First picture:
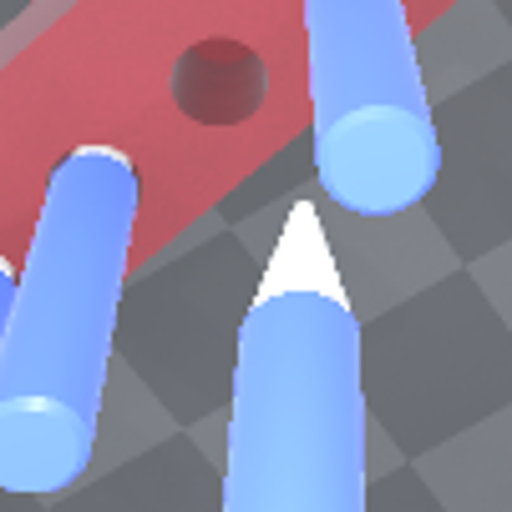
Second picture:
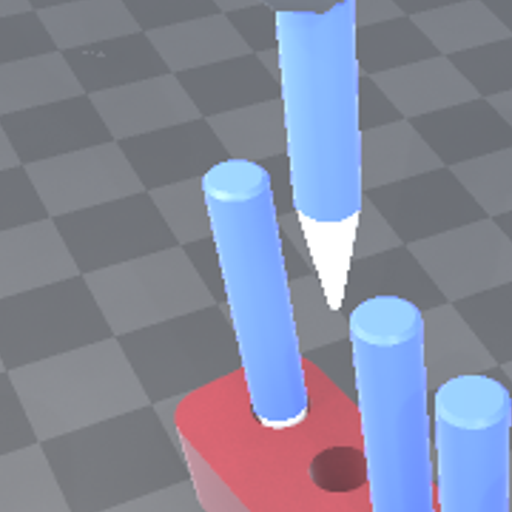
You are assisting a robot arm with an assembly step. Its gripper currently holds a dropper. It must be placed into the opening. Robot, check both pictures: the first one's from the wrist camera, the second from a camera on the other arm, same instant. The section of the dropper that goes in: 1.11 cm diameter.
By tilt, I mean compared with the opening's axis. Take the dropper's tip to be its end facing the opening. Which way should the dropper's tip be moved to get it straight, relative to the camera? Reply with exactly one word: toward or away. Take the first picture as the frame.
away

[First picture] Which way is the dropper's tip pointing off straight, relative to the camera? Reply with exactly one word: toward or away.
toward

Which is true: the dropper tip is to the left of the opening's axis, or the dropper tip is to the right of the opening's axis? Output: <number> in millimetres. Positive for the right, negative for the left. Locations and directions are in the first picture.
10.7

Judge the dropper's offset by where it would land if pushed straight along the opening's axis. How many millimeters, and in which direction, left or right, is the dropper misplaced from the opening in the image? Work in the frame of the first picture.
10.7 mm, right
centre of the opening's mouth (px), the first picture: (219, 82)
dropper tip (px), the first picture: (303, 210)
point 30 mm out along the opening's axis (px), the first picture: (211, 182)
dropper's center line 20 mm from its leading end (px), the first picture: (300, 313)
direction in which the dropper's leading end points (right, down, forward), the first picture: [-0.06, -0.37, 0.93]
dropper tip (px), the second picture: (335, 304)
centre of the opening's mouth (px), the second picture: (340, 468)
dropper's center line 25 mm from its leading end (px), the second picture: (327, 197)
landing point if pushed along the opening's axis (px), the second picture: (352, 432)
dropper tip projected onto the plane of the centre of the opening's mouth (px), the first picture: (297, 87)
